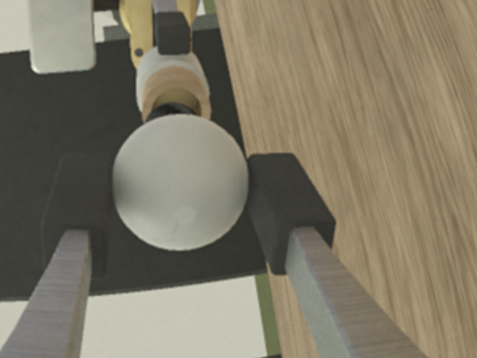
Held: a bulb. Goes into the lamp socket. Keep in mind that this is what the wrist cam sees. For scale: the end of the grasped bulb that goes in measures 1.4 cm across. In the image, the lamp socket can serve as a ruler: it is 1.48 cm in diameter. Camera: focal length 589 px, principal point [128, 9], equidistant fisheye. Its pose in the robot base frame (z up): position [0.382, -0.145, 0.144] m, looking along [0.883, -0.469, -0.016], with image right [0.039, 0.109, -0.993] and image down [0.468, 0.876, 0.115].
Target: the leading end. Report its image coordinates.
[171, 127]
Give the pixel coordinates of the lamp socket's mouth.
[176, 112]
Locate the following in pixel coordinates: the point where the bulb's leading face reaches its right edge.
[198, 122]
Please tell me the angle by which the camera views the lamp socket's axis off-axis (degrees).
19.6°
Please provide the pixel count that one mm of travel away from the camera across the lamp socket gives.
3.2
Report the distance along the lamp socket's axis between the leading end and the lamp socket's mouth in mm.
29 mm
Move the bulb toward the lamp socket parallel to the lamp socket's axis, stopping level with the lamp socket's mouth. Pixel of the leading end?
[166, 92]
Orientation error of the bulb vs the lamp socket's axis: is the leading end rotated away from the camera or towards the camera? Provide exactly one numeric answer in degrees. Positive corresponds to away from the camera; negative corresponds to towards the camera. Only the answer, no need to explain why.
0.0
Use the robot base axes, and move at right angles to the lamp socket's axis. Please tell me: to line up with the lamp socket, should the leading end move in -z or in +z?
-z
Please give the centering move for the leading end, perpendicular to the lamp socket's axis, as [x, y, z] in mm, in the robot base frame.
[3.8, 5.3, -2.4]
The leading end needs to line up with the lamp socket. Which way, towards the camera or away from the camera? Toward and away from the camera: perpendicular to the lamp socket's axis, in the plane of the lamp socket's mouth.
Away
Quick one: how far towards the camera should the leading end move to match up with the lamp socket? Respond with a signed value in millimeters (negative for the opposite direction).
-7
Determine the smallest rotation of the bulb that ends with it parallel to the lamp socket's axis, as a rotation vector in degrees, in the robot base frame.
[0, 0, 0]
